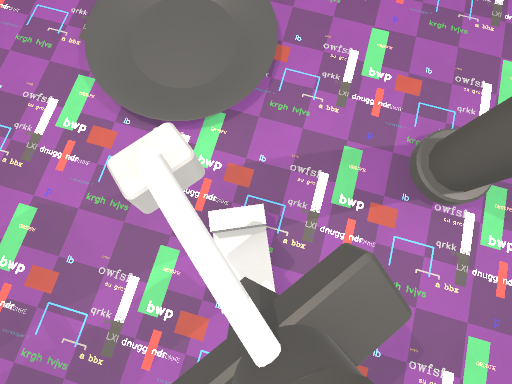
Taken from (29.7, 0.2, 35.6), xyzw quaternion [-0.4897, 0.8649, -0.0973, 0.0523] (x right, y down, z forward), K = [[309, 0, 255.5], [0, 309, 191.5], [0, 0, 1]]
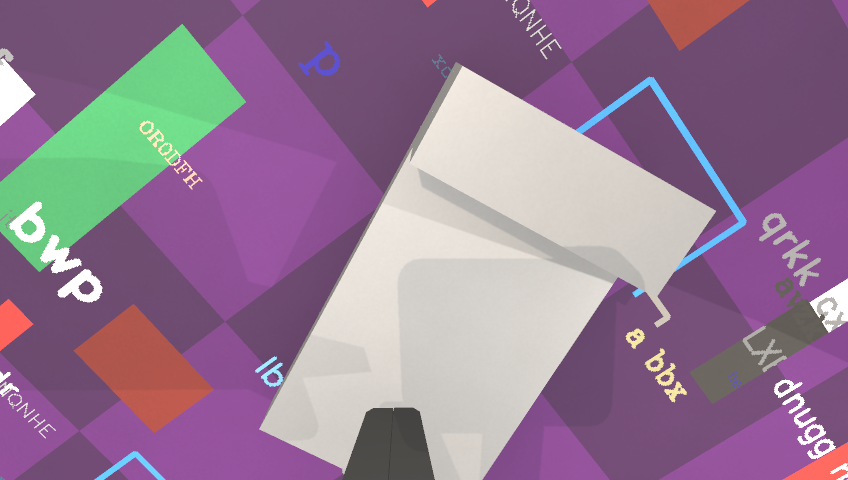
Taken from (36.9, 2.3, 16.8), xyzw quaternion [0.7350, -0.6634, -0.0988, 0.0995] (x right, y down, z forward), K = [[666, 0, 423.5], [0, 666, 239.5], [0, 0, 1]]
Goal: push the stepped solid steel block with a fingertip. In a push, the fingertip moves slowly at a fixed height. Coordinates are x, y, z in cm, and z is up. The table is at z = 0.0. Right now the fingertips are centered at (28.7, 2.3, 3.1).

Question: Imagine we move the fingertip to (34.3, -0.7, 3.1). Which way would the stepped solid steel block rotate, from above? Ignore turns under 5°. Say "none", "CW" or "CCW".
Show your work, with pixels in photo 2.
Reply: The push goes from (393, 414) to (560, 191).
In photo 2, it goes mostly up.
The center of mass is at (473, 279). Projected to the push's height, it's at (478, 308).
The push's line passes through the center of mass.
Pushing up, through the center of mass, slides it with almost no turn.
Answer: none

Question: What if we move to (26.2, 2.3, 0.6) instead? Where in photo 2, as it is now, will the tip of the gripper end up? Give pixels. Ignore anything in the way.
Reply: (391, 443)
